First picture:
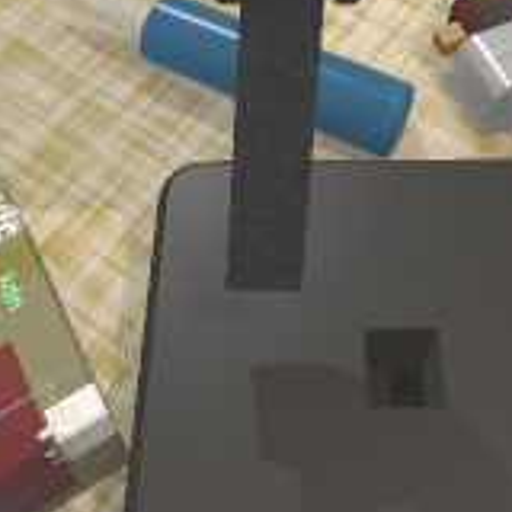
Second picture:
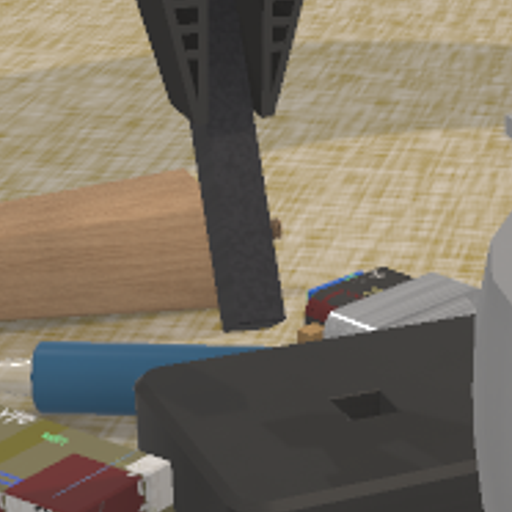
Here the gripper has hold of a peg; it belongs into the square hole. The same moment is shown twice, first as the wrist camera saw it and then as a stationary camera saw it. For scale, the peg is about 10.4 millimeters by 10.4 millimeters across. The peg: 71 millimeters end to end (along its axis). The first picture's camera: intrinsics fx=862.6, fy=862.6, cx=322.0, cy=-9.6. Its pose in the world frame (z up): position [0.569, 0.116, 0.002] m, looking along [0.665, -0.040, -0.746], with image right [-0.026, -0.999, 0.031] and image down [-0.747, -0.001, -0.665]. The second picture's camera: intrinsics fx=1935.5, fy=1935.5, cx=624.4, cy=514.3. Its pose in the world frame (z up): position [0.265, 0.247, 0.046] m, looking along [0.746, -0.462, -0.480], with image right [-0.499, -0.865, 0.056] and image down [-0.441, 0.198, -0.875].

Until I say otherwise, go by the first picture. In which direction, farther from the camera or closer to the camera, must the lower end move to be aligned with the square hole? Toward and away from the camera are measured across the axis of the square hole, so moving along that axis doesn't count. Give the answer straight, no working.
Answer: closer
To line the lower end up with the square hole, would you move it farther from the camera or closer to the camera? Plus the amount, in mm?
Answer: 4.3 mm closer
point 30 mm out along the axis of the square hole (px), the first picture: [428, 287]
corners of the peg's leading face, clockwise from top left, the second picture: [225, 332], [239, 325], [283, 321], [268, 328]
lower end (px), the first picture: [263, 270]
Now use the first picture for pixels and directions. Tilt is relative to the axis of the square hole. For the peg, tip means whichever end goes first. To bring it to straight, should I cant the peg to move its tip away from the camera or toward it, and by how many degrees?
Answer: Tip away from the camera, 32°
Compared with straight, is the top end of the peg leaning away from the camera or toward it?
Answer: Away
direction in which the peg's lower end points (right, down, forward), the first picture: [-0.08, 0.95, 0.29]
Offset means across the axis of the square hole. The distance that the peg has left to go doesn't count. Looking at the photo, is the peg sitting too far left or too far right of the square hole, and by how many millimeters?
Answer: Too far left, 22.4 mm
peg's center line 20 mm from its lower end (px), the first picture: [271, 144]
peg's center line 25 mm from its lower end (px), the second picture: [235, 208]
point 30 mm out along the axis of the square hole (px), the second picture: [364, 274]
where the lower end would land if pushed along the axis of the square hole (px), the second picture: [257, 407]
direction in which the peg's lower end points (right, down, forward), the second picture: [0.16, 0.99, -0.01]
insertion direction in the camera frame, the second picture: [-0.06, 0.88, 0.48]
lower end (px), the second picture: [254, 326]
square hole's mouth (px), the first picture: [404, 366]
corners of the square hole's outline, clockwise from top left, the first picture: [365, 329], [436, 328], [445, 405], [369, 406]
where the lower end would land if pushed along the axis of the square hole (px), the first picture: [265, 319]
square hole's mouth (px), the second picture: [365, 404]
